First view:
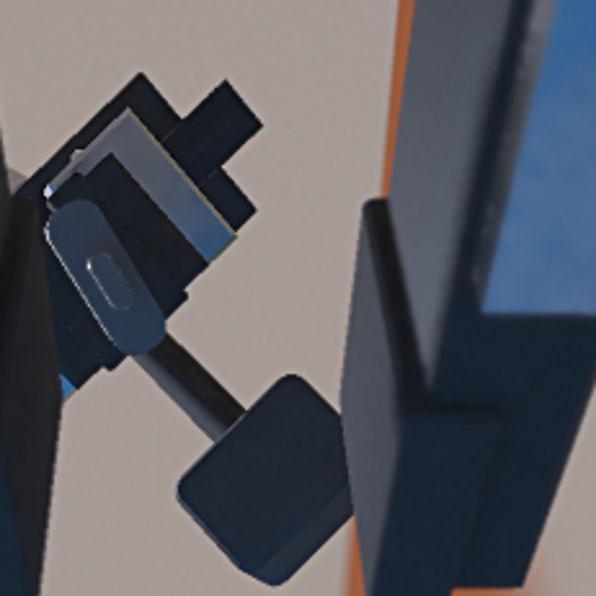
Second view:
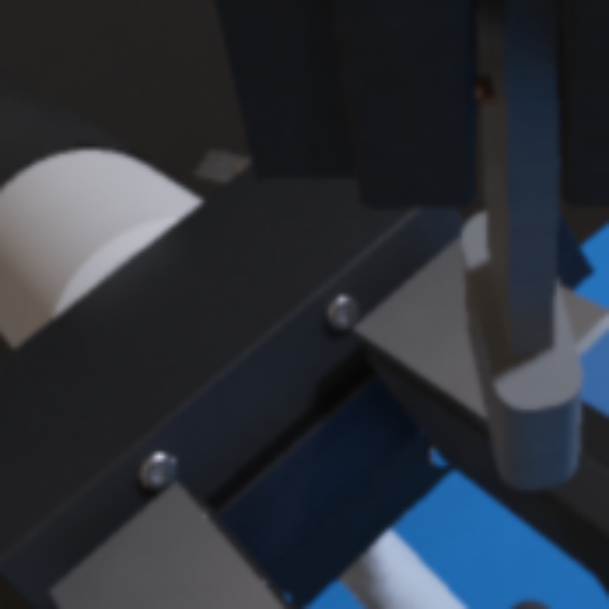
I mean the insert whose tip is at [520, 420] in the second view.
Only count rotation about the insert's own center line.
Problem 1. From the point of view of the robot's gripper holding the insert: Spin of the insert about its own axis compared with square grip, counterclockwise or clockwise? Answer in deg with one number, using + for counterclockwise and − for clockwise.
11.5
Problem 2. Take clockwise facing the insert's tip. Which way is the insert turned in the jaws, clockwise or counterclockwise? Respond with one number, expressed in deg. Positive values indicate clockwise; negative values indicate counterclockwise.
11.5
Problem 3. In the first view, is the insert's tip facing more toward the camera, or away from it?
Toward
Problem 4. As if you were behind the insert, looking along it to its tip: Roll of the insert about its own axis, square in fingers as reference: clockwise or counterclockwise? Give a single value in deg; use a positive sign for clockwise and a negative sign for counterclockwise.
-11.5
